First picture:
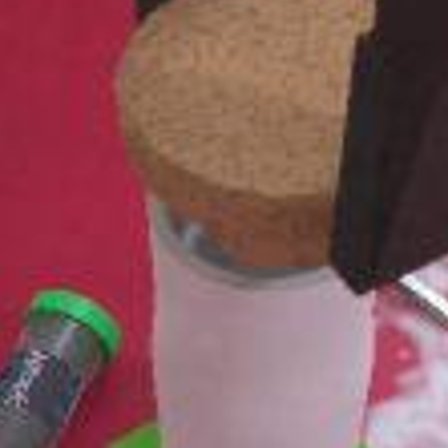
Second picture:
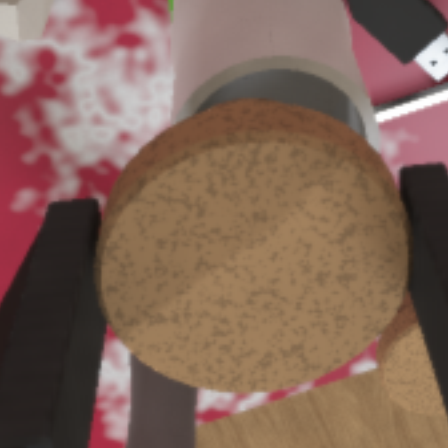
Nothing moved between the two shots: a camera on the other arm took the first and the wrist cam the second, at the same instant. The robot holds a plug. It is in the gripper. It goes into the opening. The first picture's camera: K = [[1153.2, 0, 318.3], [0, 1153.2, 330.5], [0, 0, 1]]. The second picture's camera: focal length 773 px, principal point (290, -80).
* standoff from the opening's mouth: 4.4 mm
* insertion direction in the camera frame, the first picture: [-0.06, 0.57, 0.82]
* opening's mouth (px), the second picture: (275, 150)
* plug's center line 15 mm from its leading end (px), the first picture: (285, 120)
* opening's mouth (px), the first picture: (268, 195)
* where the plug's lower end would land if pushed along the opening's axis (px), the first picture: (282, 216)
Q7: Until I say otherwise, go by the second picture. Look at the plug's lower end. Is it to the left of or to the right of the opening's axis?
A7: left
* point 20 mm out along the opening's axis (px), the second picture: (287, 235)
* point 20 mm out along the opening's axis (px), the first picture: (271, 93)
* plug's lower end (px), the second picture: (249, 167)
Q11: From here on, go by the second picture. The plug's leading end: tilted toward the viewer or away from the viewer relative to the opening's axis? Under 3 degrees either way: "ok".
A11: ok
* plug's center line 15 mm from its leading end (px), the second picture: (254, 232)
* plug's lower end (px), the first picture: (283, 196)
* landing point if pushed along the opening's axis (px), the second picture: (248, 151)
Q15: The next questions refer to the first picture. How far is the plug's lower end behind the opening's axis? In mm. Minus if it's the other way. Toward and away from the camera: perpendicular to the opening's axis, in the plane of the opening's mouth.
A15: -3.9
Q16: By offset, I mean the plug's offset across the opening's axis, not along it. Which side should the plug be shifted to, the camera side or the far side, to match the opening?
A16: The far side, 3.9 mm.
